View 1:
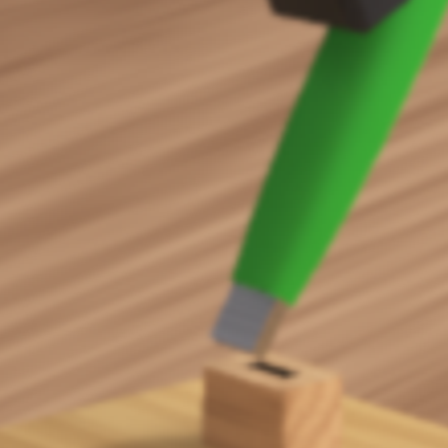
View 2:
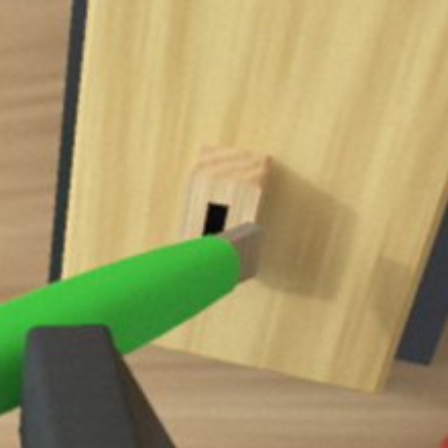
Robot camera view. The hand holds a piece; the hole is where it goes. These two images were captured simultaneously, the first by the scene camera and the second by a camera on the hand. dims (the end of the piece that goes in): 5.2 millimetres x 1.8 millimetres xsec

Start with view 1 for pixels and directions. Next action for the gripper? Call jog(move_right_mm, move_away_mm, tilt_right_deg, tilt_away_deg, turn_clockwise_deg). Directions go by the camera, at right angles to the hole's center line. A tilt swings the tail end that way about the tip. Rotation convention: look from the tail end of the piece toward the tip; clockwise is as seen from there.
jog(3.1, 2.8, -24, -22, 4)
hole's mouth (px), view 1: (272, 369)
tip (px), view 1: (236, 348)
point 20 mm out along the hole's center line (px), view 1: (275, 139)
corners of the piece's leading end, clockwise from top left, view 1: (208, 337), (252, 352), (264, 359), (220, 344)
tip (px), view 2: (253, 248)
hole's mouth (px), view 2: (213, 228)
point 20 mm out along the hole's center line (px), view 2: (170, 338)
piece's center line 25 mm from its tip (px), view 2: (54, 336)
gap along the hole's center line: 2.7 mm
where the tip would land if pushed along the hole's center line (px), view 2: (257, 235)
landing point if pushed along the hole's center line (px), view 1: (236, 378)
